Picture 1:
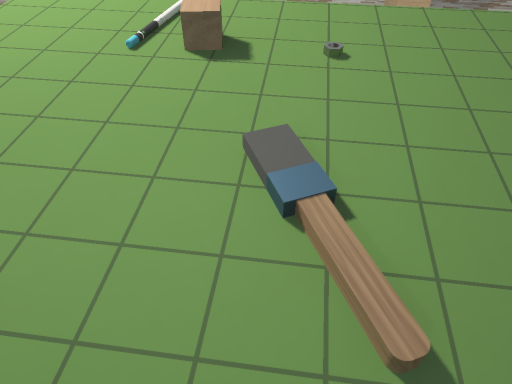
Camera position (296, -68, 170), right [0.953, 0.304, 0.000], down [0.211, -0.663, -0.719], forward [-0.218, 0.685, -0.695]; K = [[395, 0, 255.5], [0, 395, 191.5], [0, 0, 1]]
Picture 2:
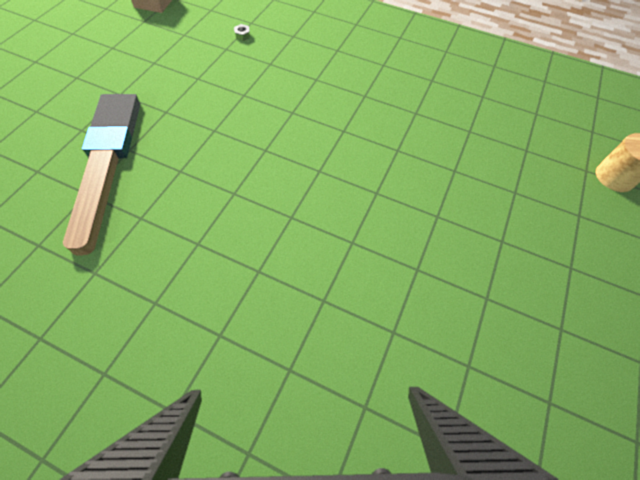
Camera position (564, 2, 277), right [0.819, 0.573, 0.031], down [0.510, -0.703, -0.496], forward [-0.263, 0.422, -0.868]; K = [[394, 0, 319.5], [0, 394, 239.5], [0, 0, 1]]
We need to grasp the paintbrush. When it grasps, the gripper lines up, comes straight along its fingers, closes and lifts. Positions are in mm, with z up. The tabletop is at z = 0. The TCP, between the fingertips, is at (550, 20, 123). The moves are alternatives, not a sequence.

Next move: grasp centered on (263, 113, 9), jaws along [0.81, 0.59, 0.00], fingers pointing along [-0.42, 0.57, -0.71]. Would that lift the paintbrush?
Yes.

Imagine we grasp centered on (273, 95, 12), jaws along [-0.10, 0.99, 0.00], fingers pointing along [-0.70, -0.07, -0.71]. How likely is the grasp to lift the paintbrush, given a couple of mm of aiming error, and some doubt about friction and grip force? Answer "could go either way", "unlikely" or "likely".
unlikely

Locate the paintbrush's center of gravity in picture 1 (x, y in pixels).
(311, 206)

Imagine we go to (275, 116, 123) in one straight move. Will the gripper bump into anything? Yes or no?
No
